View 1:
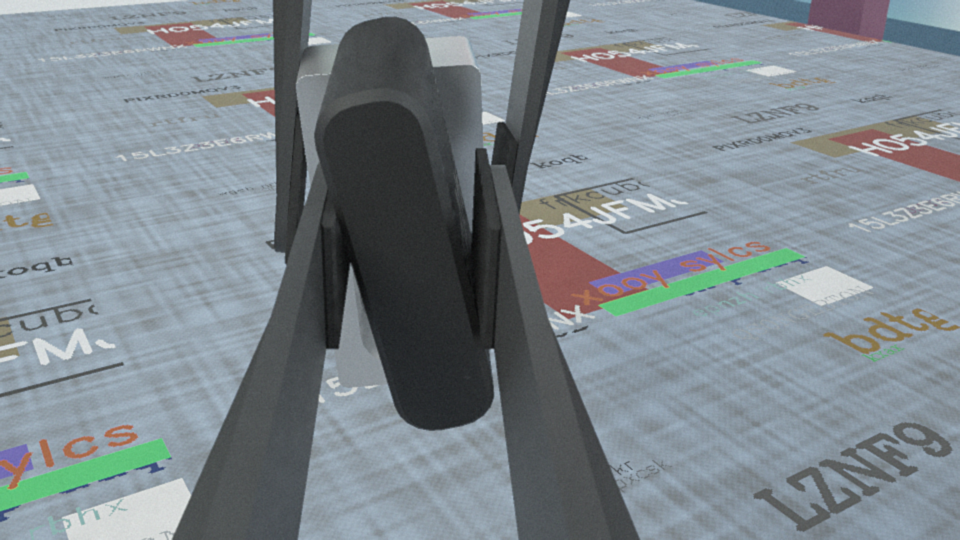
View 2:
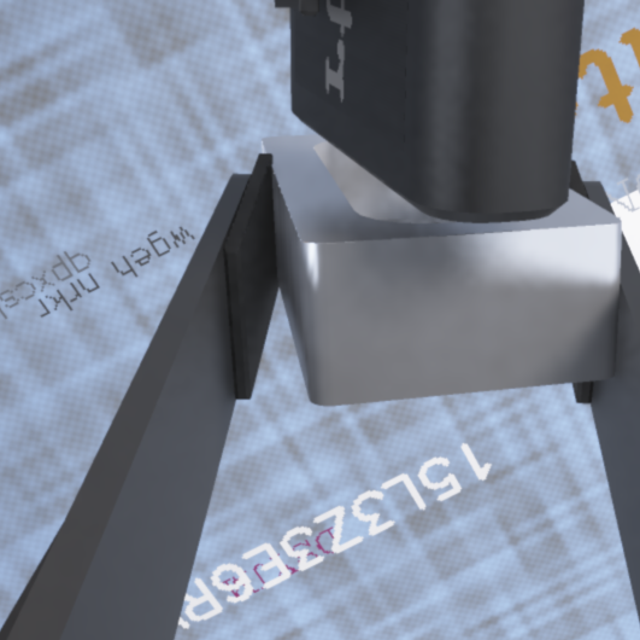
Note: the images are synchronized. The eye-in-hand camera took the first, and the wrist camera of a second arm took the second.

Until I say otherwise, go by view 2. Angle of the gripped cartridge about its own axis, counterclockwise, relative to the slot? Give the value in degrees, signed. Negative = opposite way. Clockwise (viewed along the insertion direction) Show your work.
Across its leading end, its midline runs from (352, 160) to (463, 155)
Matched to the slot, that would run from (350, 158) to (466, 157)
So it's rolled about 9° counterclockwise
So: 9
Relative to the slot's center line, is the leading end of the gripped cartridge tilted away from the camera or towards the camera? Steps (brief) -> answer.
If it were straight, the gripped cartridge would be seen about 80° from end-on
It's seen about 78° from end-on
Its back end leans 80 - 78 = 2° towards the camera, so its leading end points away from the camera
So: Away
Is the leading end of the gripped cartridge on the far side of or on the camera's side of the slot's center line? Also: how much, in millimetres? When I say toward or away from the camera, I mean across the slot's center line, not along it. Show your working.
View 2: leading end at (409, 157), slot at (410, 170)
View 1: leading end at (412, 167), slot at (400, 242)
Let g be the gap along the axis, d the offset away from view 2's camera, and s the offset to the right in view 2
s ≈ -0.1 mm
In view 2 it looks 1.4 mm out along the axis: 0.98 g + 0.18 d = 1.4
In view 1 it looks -12.9 mm out along the axis: 0.5 g + 0.86 d - 0.14 s = -12.9
Solving: g = 4.7 mm, d = -17.7 mm
So: 17.7 mm to the camera's side
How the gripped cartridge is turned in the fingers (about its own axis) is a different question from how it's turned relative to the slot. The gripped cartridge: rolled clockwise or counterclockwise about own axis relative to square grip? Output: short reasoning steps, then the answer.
Across its leading end, its midline runs from (352, 160) to (463, 155)
Square in the fingers, that would run from (349, 156) to (467, 158)
So it's rolled about 14° counterclockwise
So: Counterclockwise
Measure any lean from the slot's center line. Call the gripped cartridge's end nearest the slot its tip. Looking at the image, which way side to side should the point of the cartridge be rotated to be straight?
Right
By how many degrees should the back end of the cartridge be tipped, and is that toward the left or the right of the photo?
3°, toward the left.
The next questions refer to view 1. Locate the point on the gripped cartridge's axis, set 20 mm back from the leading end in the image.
(412, 215)
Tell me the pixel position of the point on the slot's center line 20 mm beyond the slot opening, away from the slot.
(405, 300)
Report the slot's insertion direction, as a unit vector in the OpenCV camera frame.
[-0.11, -0.52, 0.85]
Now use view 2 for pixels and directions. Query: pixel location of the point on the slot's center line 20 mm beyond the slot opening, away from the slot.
(405, 0)
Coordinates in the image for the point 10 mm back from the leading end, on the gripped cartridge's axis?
(412, 61)
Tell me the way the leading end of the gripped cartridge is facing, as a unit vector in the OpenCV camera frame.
[-0.05, 0.93, 0.35]
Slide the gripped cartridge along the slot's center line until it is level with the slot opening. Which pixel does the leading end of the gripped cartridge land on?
(410, 200)
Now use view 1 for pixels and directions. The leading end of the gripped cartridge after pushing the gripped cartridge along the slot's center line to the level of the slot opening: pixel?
(411, 156)
